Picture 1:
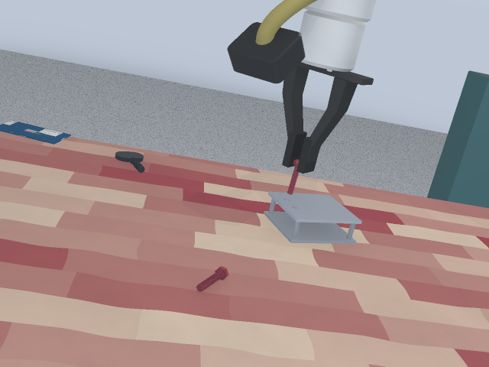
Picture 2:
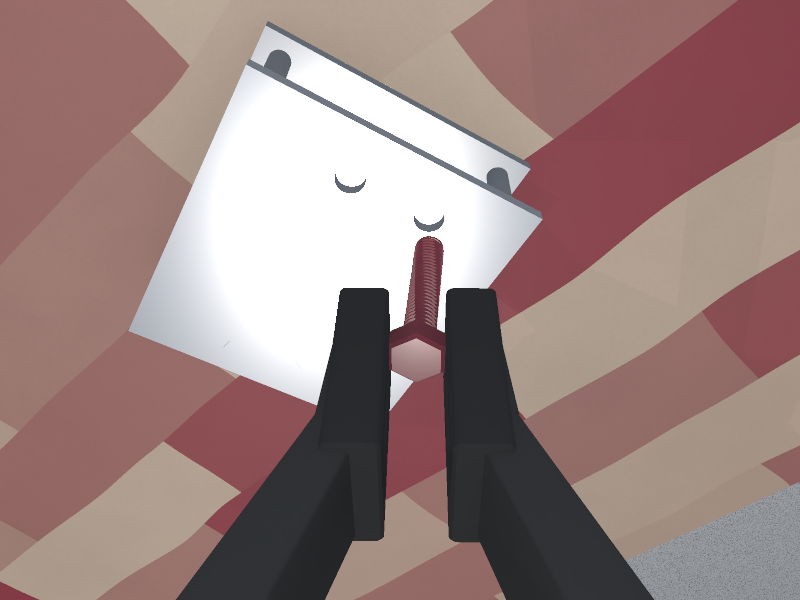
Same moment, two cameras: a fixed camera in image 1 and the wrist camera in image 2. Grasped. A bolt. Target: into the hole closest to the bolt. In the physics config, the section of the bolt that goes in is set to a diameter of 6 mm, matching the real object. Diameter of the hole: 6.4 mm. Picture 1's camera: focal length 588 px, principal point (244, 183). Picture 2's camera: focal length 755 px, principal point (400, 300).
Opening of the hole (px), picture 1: (286, 199)
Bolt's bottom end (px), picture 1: (289, 193)
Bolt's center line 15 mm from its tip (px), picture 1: (293, 179)
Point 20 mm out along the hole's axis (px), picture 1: (291, 181)
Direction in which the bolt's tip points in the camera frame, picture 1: [-0.23, 0.89, 0.39]
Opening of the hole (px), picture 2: (429, 218)
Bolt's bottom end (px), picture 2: (429, 247)
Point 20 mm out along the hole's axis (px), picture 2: (430, 275)
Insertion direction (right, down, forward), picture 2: [0.02, -0.61, 0.79]
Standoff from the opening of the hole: 7 mm
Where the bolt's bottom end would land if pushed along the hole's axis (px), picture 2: (429, 229)
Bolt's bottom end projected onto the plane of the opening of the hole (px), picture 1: (288, 199)

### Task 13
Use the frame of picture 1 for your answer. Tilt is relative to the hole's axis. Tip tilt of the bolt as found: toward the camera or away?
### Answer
As found, the tip is tilted 4° away from the camera.

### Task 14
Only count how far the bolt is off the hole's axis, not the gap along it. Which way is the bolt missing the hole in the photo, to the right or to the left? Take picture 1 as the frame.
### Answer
It's missing it to the right.

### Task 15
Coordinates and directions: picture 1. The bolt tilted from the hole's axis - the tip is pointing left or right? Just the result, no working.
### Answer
Left

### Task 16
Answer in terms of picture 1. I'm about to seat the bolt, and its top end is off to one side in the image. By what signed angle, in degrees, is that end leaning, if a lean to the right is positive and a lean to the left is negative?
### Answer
2°

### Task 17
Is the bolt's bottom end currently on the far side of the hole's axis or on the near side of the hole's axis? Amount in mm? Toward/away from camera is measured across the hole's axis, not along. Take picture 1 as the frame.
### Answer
2 mm to the far side

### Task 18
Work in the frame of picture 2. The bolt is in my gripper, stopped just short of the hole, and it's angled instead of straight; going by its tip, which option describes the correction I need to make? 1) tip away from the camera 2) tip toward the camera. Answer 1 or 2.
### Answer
2

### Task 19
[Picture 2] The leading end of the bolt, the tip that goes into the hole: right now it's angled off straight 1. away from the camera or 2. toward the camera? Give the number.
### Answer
1
